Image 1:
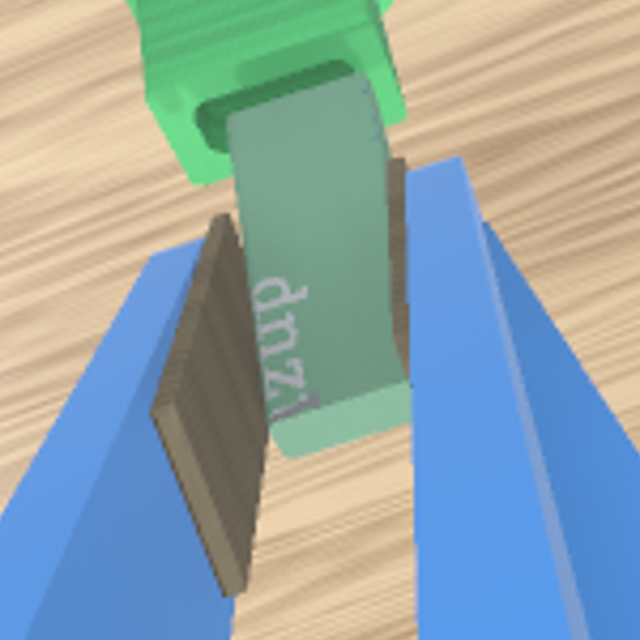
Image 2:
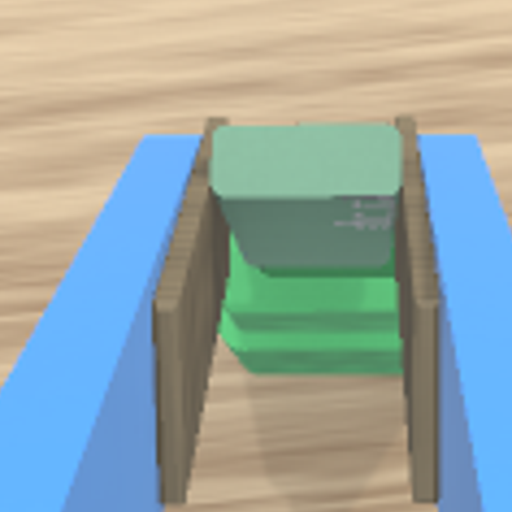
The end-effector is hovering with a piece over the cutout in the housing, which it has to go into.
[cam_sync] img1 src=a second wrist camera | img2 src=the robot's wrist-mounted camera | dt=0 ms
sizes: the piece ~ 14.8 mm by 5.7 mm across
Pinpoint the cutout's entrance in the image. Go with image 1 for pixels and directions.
x=279, y=107
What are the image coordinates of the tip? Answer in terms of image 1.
x=302, y=112
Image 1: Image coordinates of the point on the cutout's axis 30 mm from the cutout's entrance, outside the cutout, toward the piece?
x=321, y=342
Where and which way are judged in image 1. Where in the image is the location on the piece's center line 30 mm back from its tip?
x=348, y=352
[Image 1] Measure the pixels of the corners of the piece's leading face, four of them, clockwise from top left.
x=222, y=116, x=365, y=69, x=380, y=108, x=241, y=154
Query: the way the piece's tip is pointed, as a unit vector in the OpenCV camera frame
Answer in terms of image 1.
[-0.17, -0.67, 0.73]
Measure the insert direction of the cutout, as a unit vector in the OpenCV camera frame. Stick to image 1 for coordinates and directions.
[-0.17, -0.67, 0.73]
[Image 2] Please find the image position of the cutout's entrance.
x=338, y=239
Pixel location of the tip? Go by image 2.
x=316, y=237
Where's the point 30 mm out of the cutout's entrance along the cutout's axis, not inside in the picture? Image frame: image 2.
x=335, y=179
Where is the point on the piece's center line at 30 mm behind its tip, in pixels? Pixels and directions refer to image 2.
x=308, y=177
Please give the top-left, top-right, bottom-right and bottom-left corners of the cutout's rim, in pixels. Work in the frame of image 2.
x=256, y=201, x=420, y=200, x=422, y=276, x=255, y=277
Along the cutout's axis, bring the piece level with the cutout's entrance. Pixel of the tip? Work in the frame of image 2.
x=317, y=241
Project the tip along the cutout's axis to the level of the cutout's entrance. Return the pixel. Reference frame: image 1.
x=299, y=98
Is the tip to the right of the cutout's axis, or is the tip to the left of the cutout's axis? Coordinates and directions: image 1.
right
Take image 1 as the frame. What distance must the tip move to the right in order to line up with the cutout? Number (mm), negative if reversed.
-2
